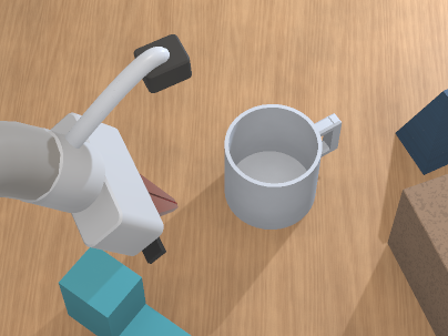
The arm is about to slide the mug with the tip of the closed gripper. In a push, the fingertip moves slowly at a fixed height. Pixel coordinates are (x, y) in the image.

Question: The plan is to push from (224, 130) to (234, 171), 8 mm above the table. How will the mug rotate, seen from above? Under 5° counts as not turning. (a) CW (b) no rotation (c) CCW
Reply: c
